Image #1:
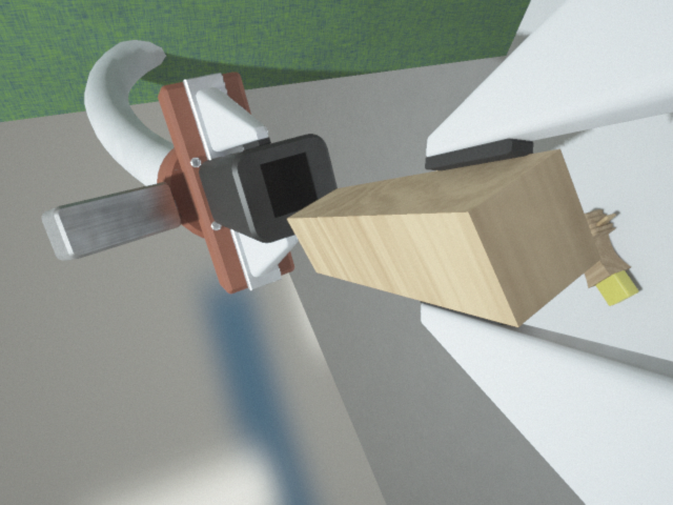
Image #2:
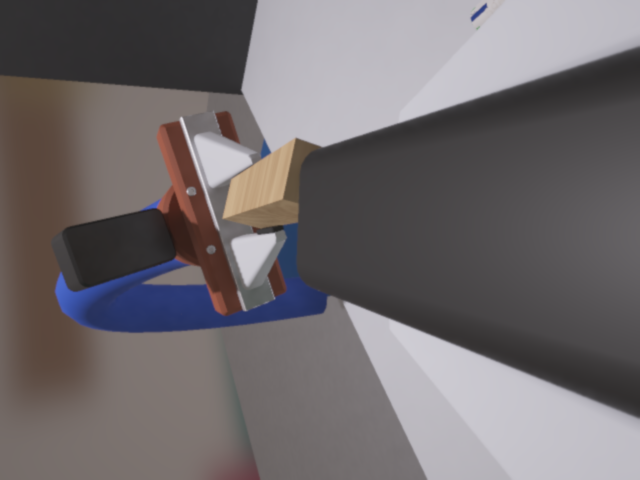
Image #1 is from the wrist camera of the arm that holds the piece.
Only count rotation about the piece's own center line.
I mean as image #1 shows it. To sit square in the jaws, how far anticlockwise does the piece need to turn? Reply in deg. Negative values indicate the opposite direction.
-31.2
